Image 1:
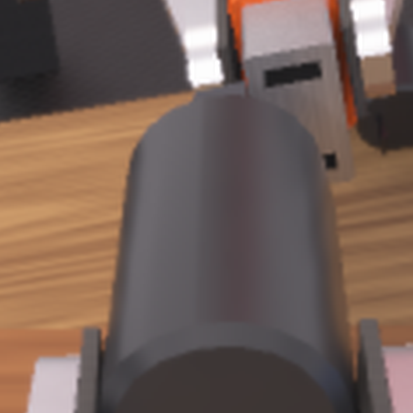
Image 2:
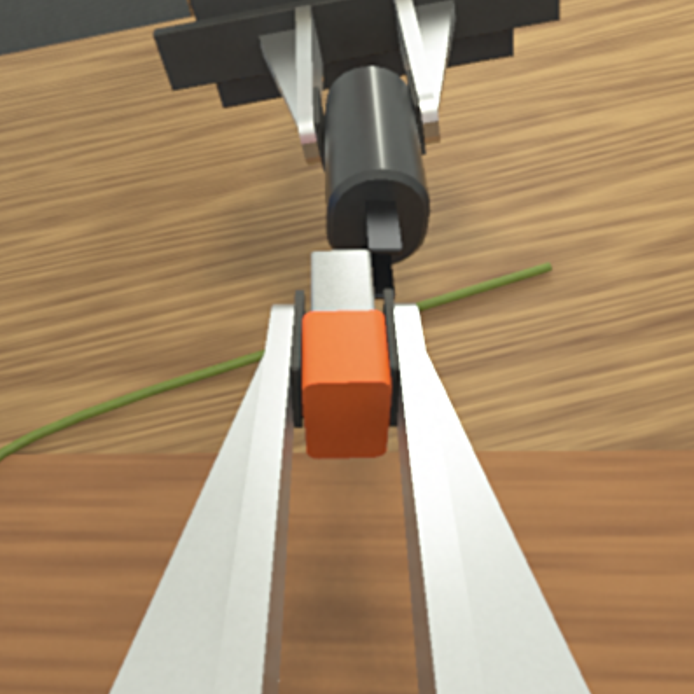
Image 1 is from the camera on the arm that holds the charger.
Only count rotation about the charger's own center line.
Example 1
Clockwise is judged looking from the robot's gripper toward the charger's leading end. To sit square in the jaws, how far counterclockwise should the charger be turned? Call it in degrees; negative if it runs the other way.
-12.1
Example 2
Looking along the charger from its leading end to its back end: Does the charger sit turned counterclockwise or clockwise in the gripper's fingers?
Clockwise
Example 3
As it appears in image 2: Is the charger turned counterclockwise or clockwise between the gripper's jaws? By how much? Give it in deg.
Clockwise, 12.1 degrees
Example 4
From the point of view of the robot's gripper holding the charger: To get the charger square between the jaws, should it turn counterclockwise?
No
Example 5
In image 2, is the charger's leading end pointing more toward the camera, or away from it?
Toward
